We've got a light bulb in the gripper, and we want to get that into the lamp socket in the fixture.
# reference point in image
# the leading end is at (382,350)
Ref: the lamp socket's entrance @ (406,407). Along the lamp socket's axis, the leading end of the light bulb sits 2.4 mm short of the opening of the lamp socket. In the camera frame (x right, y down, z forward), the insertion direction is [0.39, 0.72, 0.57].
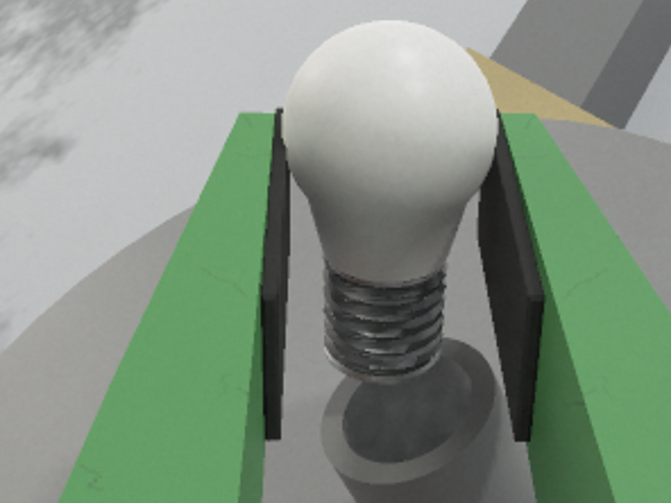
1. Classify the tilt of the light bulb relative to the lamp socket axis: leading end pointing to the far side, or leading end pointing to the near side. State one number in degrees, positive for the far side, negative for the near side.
-1

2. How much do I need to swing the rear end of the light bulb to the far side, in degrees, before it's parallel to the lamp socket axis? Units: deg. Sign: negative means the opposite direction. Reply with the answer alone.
-1

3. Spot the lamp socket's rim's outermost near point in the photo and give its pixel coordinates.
(430,451)

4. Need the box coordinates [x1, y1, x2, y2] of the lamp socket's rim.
[343, 354, 471, 463]

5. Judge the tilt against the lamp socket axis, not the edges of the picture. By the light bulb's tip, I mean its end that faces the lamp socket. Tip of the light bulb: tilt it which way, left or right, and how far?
25° to the right

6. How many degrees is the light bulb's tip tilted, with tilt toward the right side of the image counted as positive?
-25°

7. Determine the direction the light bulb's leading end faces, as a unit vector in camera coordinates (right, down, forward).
[0.00, 0.87, 0.50]

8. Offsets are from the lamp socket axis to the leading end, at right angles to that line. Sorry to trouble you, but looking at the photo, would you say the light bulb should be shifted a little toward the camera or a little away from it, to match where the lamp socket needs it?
toward

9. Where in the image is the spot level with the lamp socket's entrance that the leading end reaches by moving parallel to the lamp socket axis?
(391,366)
